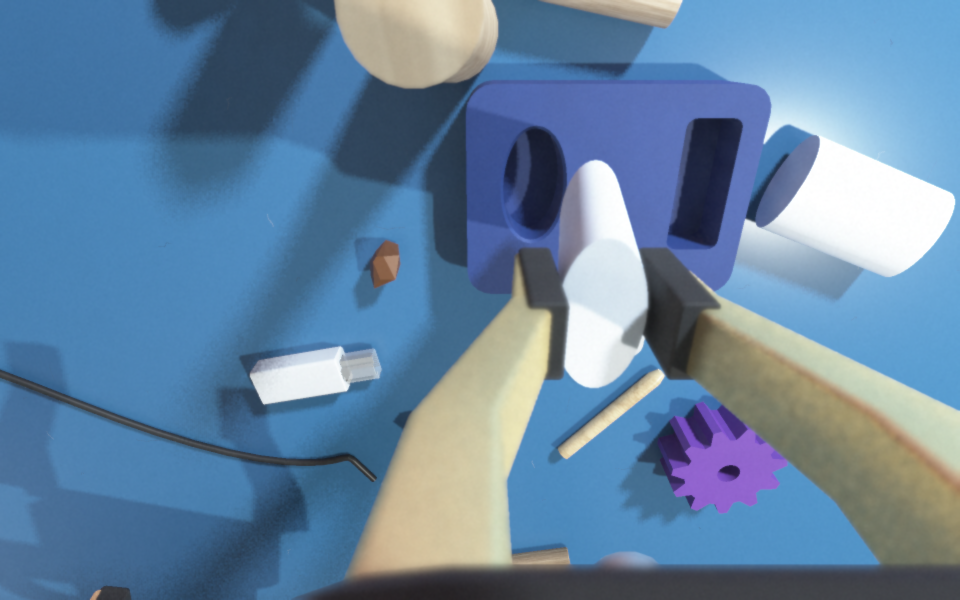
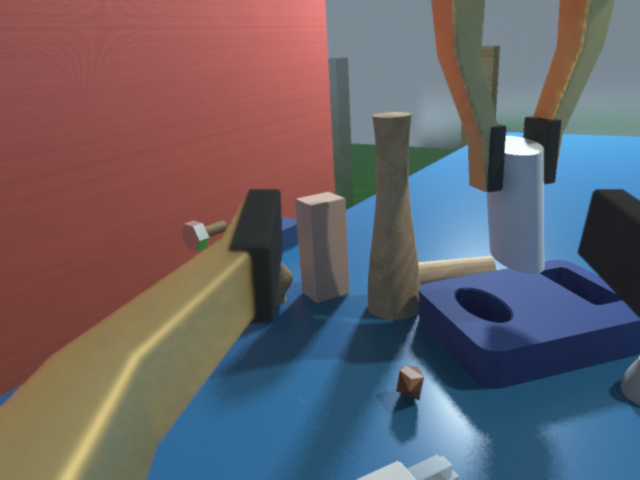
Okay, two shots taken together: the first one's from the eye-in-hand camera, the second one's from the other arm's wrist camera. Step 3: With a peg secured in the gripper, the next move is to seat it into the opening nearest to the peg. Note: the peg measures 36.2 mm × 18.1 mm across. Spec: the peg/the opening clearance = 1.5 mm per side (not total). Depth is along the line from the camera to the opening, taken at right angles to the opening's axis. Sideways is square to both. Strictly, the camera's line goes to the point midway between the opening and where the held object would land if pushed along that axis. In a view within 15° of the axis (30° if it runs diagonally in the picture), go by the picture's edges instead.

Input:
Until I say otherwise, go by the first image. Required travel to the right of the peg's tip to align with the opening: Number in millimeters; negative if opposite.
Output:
-11.2
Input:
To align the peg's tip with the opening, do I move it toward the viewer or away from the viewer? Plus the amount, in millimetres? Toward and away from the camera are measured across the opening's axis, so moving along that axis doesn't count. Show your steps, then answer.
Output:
The first image: leading end at (589, 219), opening at (533, 187)
The second image: leading end at (515, 257), opening at (482, 303)
Let g be the gap along the axis, d the offset away from the first image's camera, and s the offset to the right in the first image
s ≈ 11.2 mm
In the first image it looks 15.5 mm out along the axis: 0.26 g + 0.96 d - 0.11 s = 15.5
In the second image it looks 24.3 mm out along the axis: 0.89 g - 0.21 d + 0.41 s = 24.3
Solving: g = 24.7 mm, d = 10.7 mm
Answer: Toward, 10.7 mm
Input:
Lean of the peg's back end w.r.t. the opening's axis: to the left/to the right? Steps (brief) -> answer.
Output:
Leading end at (589, 219)
50 mm back along its center line: (598, 298)
If it were straight, that would be at (634, 289)
The difference has a component of 36.2 px to the left
At about 4.67 px/mm, that's 36.2 / 4.67 = 7.8 mm
Its back end leans asin(7.8 / 50) = 9° that way, so its leading end points to the right
Answer: Left
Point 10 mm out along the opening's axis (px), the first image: (536, 195)
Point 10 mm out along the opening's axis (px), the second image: (483, 286)
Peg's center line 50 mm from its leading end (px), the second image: (512, 163)
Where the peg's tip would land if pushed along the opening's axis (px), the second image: (512, 301)
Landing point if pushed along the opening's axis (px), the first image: (576, 198)
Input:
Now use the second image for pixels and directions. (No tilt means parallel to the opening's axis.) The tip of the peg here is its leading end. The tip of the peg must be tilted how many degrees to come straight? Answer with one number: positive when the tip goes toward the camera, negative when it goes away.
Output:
+7°
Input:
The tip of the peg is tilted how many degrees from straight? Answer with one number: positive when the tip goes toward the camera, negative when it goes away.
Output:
-7°
